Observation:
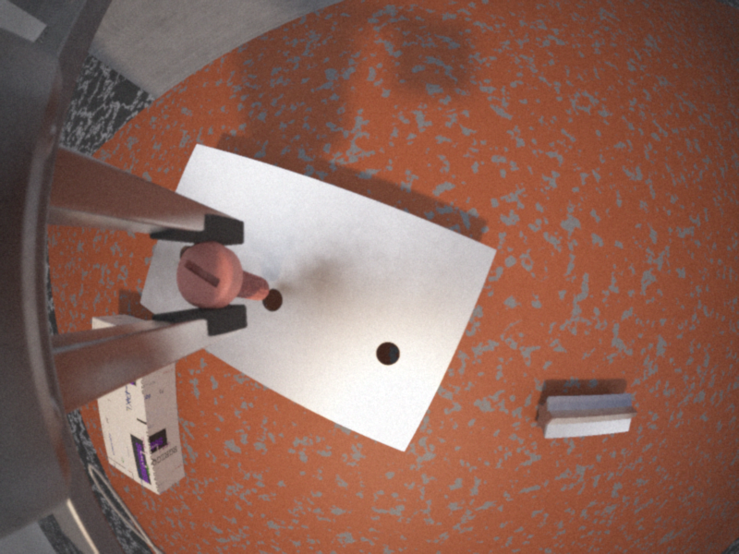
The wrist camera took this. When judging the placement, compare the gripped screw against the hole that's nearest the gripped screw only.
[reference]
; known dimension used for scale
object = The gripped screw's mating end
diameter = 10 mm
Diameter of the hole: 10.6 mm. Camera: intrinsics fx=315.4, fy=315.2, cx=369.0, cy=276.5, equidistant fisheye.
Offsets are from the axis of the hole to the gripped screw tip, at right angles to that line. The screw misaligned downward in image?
No
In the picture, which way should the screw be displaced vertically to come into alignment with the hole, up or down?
Down
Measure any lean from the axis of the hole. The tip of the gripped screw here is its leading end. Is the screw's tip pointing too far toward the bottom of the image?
Yes
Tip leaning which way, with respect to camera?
Away from the camera.
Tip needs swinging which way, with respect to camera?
Toward the camera.
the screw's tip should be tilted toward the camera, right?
yes
